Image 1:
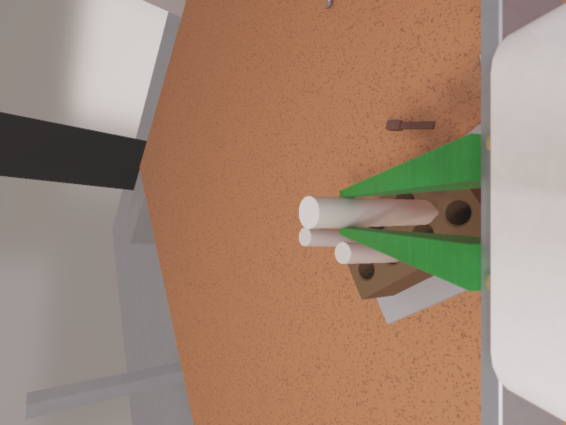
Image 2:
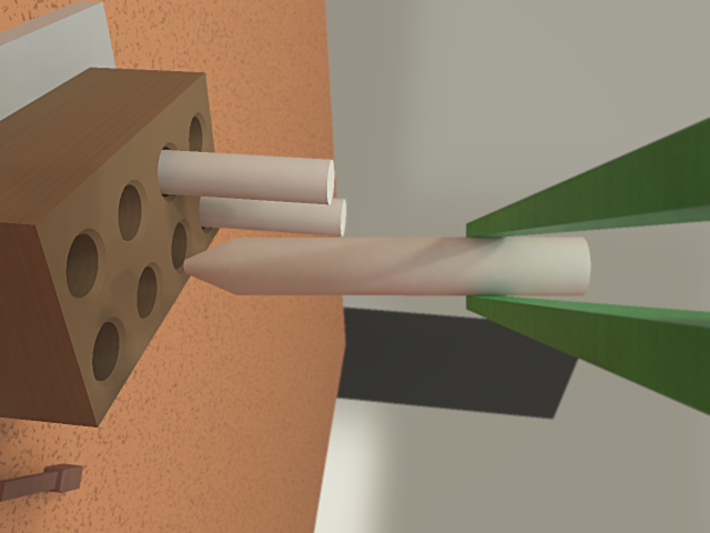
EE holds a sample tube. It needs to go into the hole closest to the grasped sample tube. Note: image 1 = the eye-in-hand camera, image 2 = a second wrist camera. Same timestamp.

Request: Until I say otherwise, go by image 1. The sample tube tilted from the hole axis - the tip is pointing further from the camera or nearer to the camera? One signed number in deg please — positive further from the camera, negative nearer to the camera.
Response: -2
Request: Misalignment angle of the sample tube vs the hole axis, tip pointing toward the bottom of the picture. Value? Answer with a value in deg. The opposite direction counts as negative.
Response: -5
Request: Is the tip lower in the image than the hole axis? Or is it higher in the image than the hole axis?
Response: Lower
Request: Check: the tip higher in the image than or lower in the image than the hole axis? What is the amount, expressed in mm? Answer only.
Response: 2.2 mm lower
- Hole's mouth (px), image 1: (456, 212)
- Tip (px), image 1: (436, 212)
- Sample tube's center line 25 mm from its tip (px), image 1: (414, 212)
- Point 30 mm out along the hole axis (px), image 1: (436, 209)
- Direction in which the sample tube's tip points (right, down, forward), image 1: [0.83, 0.00, 0.55]
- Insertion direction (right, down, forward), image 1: [0.80, 0.08, 0.60]
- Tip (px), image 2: (186, 266)
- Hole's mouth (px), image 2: (87, 266)
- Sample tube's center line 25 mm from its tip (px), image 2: (271, 266)
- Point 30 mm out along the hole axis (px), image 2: (185, 274)
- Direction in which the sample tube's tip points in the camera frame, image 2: [-1.00, 0.00, 0.05]
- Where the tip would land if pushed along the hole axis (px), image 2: (88, 258)
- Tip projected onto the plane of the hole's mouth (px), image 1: (456, 215)
